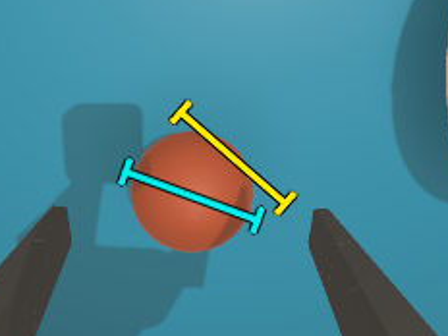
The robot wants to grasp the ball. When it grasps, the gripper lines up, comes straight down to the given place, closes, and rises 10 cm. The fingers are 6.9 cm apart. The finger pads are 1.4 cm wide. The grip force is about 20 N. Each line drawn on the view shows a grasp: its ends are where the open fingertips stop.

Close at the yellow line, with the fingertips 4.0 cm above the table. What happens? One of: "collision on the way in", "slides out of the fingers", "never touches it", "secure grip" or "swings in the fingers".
slides out of the fingers
